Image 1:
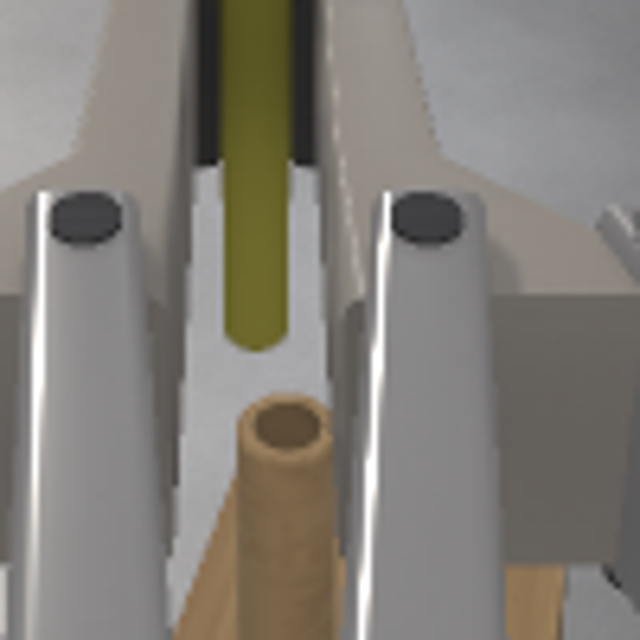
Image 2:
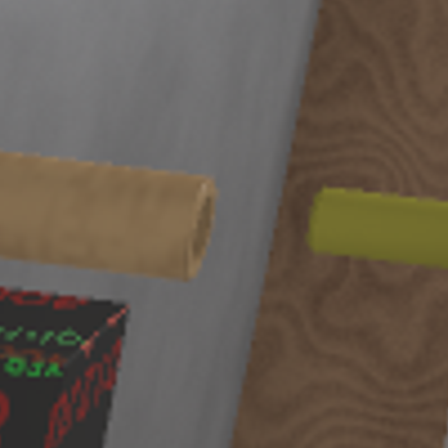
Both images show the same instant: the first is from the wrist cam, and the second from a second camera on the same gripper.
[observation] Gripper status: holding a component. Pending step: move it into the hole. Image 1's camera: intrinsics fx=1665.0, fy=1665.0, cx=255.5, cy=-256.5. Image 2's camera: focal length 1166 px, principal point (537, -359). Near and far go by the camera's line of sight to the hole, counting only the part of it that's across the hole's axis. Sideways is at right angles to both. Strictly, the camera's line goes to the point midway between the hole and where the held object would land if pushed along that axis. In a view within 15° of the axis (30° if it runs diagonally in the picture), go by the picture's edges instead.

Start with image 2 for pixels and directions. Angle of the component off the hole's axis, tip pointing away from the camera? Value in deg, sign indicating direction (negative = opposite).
0.0
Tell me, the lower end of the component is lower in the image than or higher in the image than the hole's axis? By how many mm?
higher, 2.3 mm
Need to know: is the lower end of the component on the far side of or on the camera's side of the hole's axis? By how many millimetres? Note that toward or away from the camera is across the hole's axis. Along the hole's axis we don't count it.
camera's side, 2.5 mm
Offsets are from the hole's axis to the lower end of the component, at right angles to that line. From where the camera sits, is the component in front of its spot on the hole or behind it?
in front
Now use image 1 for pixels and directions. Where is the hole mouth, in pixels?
(287, 425)
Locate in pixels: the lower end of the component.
(256, 334)
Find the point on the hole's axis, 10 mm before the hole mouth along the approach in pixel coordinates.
(288, 343)
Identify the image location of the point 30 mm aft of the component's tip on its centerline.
(256, 60)
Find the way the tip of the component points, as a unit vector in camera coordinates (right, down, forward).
[0.00, 0.95, 0.33]
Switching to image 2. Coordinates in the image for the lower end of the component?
(313, 218)
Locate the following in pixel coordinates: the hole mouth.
(202, 228)
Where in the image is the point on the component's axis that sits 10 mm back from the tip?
(405, 229)
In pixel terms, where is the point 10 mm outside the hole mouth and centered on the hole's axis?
(293, 239)
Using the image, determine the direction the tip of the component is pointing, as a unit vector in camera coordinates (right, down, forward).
[-0.99, -0.12, 0.01]
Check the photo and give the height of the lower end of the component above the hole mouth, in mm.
12.0 mm
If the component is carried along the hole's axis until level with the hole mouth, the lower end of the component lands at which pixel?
(203, 204)
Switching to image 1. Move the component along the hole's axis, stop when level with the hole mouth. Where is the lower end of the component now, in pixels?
(256, 434)
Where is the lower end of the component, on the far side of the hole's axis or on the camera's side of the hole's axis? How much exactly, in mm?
camera's side, 1.3 mm
